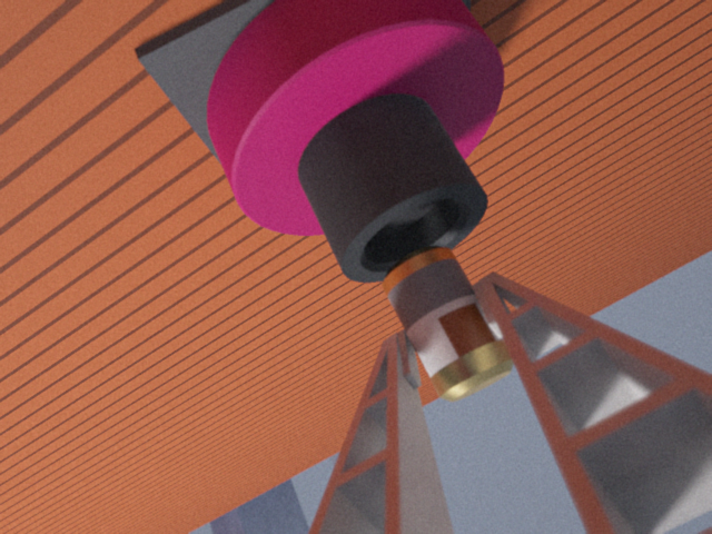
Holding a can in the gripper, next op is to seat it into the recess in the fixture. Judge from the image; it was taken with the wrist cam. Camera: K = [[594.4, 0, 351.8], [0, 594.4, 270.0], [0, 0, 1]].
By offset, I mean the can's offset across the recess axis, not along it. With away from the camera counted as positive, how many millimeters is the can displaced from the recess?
2 mm
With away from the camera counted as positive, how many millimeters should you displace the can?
-2 mm
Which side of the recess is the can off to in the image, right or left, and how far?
Left, 4 mm
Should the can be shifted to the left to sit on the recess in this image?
No
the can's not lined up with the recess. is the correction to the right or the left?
to the right
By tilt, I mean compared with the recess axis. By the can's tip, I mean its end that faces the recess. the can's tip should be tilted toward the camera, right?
no
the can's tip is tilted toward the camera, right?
yes
